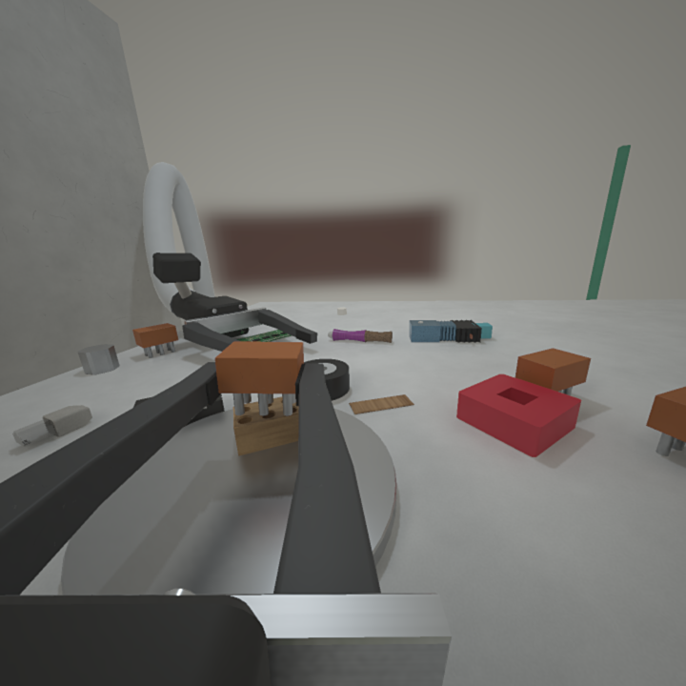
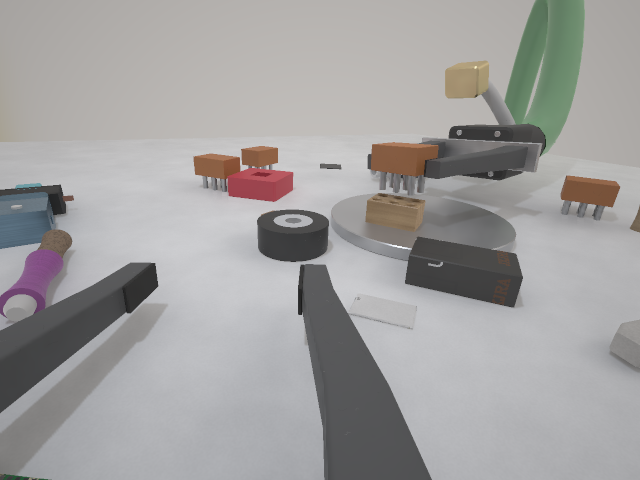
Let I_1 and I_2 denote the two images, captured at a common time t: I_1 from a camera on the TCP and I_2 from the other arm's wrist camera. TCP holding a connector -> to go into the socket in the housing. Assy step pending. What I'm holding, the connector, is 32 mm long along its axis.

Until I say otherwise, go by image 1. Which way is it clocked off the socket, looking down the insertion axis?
Clockwise
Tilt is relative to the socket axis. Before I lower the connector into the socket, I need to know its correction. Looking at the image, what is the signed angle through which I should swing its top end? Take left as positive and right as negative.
3°
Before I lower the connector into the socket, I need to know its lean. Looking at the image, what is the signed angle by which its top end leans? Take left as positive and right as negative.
-3°
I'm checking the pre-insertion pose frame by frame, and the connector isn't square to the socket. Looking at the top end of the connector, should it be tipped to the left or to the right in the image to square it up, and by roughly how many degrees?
To the left, about 3°
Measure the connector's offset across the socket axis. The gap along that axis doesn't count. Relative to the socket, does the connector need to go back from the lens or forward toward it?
Back from the lens, 7 mm.
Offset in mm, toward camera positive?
7 mm
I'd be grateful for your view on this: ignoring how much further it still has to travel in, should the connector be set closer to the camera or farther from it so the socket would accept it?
farther
